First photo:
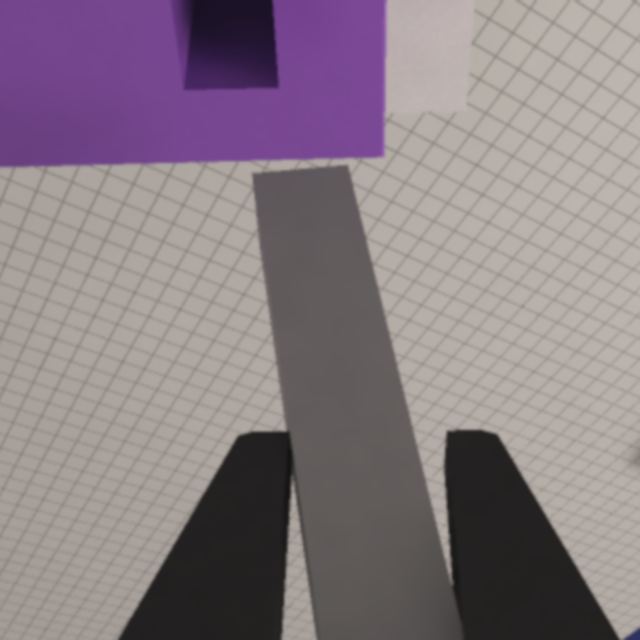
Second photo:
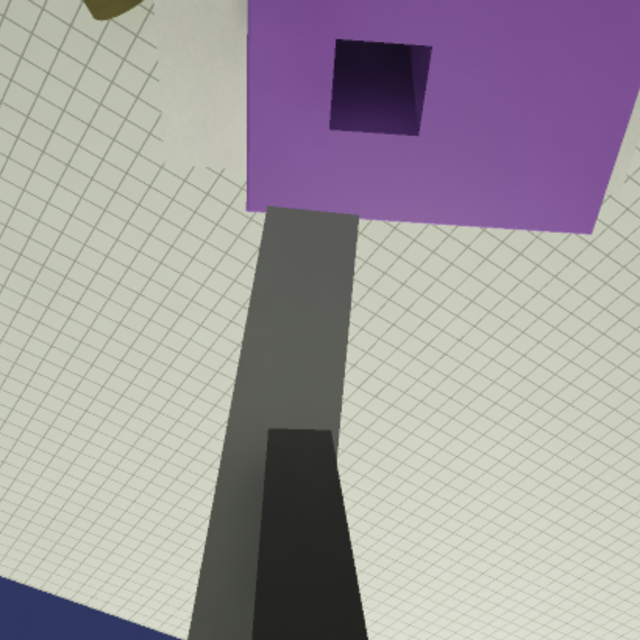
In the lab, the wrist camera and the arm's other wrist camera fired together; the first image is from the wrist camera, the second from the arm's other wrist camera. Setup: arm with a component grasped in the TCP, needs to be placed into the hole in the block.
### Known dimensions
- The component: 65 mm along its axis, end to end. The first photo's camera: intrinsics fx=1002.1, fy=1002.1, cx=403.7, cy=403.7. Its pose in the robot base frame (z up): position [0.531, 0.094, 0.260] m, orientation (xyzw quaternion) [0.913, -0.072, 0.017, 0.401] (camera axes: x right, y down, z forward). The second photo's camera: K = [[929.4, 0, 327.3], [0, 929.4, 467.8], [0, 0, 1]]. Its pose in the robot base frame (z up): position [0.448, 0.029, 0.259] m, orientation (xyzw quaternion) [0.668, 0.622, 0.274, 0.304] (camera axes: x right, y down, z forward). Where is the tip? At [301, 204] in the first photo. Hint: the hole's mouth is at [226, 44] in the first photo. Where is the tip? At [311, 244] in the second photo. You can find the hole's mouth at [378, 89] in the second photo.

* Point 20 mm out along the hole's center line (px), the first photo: [221, 124]
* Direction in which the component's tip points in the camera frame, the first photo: [-0.19, -0.76, 0.62]
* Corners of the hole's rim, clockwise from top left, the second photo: [335, 38], [432, 46], [418, 136], [329, 129]
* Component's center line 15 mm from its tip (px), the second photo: [300, 326]
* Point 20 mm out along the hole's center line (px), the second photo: [382, 164]
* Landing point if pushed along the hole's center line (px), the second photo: [315, 145]
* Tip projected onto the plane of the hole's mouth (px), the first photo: [298, 99]
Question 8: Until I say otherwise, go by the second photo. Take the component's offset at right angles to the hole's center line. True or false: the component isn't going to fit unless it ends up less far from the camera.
True
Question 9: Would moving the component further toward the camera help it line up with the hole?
Yes
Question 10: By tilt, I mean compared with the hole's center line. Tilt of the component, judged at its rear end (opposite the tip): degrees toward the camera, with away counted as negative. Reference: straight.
-5°
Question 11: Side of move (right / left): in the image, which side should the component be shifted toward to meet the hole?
Right
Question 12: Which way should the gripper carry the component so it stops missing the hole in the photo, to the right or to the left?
It should carry it to the right.
